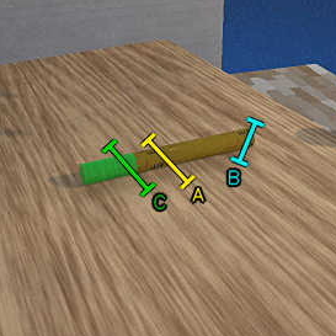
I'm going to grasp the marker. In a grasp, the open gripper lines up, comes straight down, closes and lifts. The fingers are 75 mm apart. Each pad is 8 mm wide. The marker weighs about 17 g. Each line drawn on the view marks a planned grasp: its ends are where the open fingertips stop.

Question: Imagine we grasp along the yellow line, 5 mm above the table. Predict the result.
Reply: It's held firmly, and lifts cleanly.
